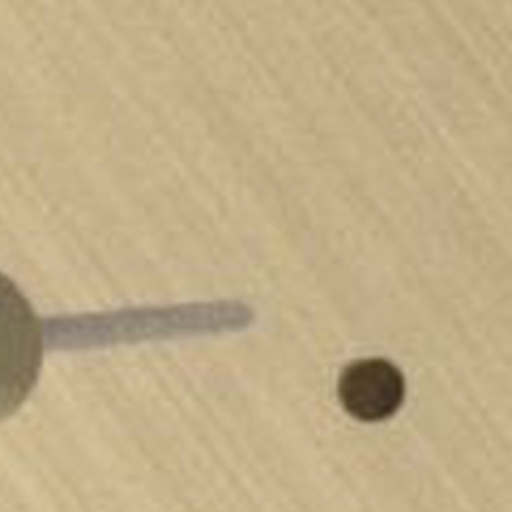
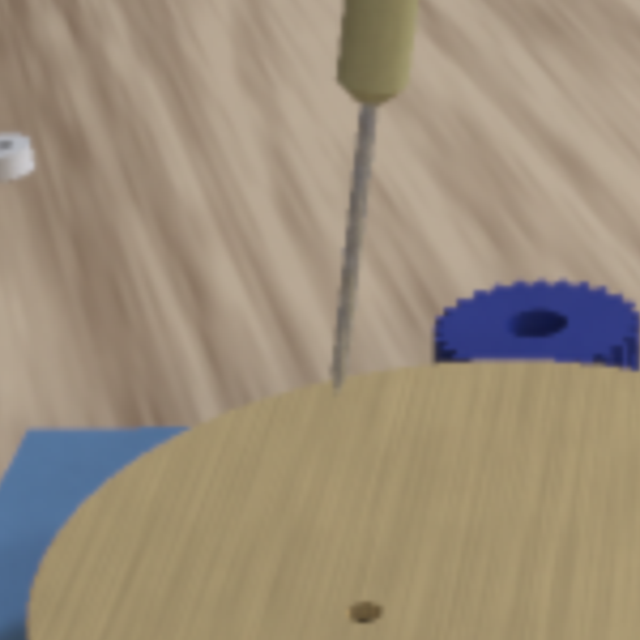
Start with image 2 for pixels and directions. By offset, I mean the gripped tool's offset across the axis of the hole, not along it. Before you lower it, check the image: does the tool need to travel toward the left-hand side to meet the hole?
No
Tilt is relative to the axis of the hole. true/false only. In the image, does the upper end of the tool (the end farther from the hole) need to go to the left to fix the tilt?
true
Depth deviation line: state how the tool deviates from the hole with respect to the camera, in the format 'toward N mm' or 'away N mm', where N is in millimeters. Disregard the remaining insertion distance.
toward 1.8 mm
